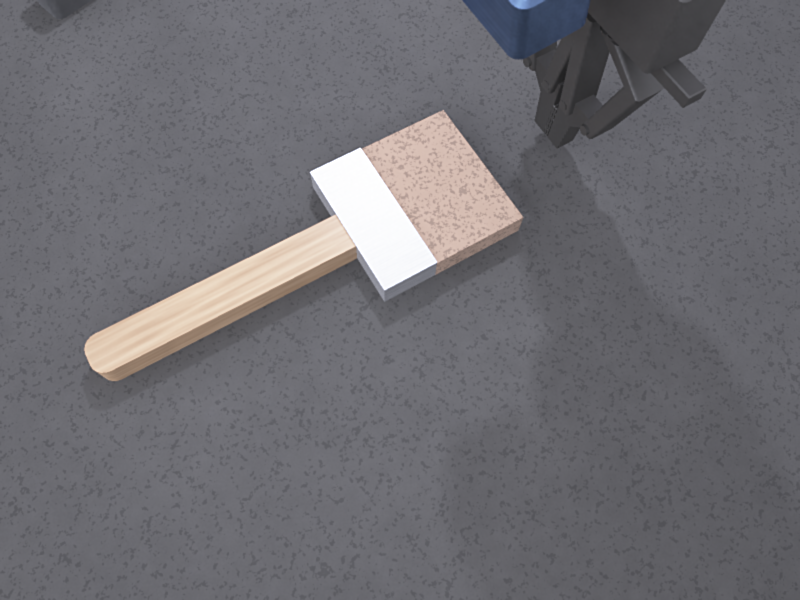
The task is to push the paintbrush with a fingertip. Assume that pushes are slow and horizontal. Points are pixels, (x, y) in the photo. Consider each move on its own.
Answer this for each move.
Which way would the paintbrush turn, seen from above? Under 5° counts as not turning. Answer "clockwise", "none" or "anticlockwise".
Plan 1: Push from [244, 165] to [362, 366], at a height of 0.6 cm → anticlockwise
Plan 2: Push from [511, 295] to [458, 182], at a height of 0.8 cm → anticlockwise
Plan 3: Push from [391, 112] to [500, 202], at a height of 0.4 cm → clockwise
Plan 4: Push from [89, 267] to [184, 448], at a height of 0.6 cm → anticlockwise
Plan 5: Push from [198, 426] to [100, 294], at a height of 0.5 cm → clockwise
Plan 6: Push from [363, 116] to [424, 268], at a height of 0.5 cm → clockwise
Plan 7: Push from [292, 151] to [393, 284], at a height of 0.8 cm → none
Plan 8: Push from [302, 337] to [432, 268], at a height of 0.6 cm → anticlockwise
